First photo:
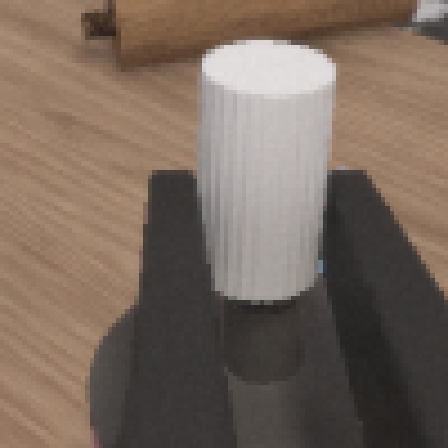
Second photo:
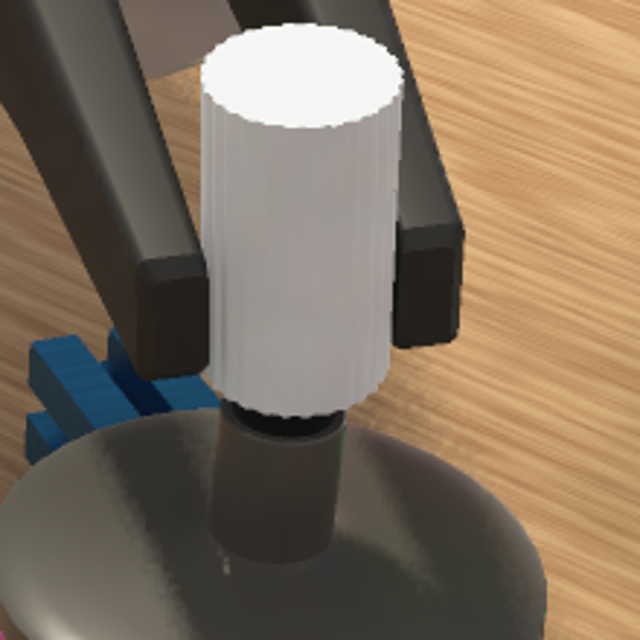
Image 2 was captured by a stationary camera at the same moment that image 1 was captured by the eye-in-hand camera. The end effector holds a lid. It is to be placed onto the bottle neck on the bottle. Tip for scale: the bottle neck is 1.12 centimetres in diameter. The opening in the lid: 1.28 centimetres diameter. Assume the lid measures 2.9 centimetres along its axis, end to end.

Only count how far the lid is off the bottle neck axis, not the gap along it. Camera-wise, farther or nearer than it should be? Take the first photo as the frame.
Nearer
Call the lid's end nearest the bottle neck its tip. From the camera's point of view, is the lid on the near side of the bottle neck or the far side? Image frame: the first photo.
The near side.
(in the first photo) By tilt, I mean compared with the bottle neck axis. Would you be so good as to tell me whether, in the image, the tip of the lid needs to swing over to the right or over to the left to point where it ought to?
It needs to swing 5° over to the right.
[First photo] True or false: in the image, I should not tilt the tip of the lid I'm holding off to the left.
True
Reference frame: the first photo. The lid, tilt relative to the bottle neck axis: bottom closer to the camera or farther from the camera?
Closer
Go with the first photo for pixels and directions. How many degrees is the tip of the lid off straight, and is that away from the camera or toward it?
5°, toward the camera
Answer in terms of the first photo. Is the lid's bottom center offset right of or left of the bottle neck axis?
Left
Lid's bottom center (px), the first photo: (255, 266)
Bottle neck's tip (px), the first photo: (261, 286)
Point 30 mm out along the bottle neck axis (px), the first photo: (254, 95)
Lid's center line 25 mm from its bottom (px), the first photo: (266, 96)
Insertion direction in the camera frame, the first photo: [0.09, 0.84, 0.53]
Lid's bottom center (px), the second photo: (294, 358)
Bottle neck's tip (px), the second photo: (283, 408)
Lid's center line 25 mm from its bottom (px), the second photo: (300, 116)
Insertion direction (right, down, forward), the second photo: [-0.06, 0.88, 0.48]
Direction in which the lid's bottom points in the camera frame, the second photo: [0.02, 0.83, 0.56]
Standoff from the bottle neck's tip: 4 mm
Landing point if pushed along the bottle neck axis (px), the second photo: (289, 401)
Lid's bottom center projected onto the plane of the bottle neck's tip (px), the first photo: (255, 292)
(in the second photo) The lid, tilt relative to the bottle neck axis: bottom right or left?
Right
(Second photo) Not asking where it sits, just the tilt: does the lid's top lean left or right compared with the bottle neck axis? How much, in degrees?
Left, 4°
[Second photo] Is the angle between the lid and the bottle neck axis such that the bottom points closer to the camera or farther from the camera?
Farther
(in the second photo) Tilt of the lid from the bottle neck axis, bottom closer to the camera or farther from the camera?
Farther
